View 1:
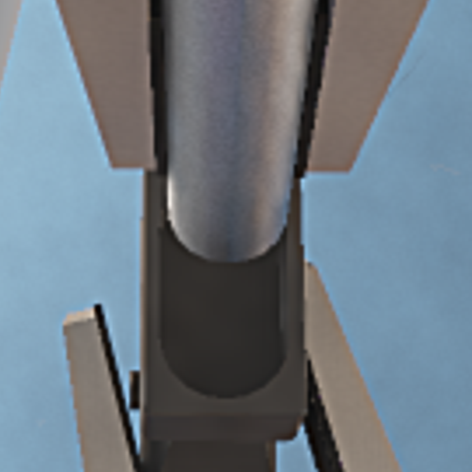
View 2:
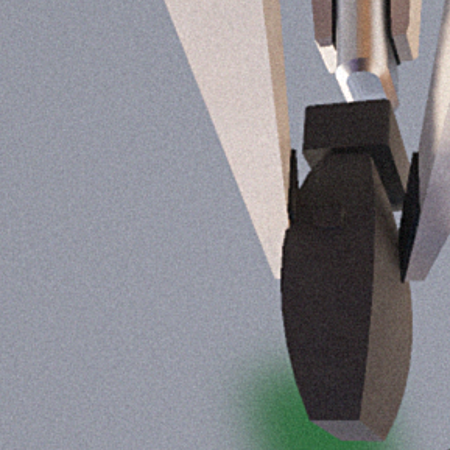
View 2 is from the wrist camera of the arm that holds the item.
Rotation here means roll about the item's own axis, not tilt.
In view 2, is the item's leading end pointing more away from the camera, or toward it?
away
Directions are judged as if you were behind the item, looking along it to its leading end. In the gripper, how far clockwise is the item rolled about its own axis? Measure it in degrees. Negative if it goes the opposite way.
-13.9
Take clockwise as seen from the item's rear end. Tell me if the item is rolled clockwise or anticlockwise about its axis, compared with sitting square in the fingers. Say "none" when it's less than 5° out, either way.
anticlockwise
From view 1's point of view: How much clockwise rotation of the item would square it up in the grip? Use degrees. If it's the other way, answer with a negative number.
-13.9
